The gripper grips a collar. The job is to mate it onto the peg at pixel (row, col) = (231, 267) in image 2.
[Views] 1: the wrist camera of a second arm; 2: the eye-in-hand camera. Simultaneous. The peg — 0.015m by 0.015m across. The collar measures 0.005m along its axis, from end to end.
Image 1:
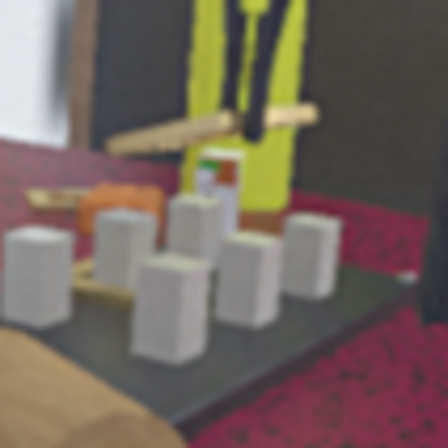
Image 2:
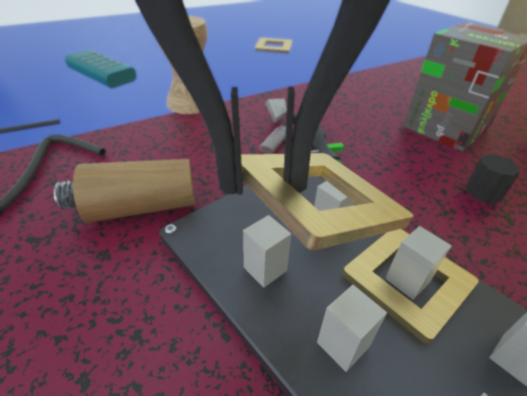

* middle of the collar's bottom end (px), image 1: [213, 137]
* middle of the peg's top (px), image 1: [174, 262]
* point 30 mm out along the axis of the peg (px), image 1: [182, 156]
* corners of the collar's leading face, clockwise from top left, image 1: [106, 157], [227, 129], [318, 120], [203, 144]
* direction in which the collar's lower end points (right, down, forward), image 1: [0.18, 0.98, 0.13]
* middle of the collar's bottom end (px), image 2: [317, 196]
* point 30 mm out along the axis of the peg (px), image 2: [269, 177]
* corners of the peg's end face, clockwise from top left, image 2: [243, 230], [268, 215], [291, 233], [265, 250]
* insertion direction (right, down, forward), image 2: [-0.02, 0.76, 0.65]
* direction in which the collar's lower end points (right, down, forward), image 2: [-0.25, 0.84, 0.48]
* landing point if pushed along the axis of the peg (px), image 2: [306, 259]
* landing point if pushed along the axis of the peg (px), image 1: [204, 249]
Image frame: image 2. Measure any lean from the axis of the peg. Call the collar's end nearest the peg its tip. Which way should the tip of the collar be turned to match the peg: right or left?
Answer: Right
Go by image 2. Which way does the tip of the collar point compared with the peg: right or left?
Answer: Left
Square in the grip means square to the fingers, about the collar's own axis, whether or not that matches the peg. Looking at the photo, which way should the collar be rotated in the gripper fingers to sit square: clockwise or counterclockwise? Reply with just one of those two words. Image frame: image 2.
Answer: clockwise
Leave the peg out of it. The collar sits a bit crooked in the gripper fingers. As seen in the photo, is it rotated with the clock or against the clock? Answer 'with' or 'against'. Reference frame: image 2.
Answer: against
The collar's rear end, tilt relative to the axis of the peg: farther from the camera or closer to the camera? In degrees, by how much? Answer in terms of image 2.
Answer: farther, 12.8 degrees
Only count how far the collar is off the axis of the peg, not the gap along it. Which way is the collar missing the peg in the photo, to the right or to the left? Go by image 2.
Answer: It's missing it to the right.
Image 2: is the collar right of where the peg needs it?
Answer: yes
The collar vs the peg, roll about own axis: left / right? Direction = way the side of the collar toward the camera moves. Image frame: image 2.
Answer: left
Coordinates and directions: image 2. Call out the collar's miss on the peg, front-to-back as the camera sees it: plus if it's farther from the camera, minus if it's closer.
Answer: -12.5 mm
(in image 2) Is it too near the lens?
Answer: Yes
